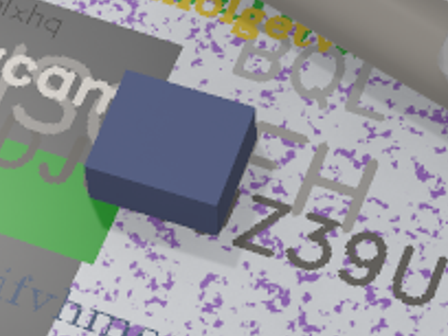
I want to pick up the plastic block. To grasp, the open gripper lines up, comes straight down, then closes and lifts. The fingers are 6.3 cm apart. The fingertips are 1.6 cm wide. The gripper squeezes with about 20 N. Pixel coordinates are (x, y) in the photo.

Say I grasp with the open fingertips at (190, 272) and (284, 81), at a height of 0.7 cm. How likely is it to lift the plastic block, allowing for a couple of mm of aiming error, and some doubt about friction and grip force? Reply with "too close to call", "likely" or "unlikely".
likely
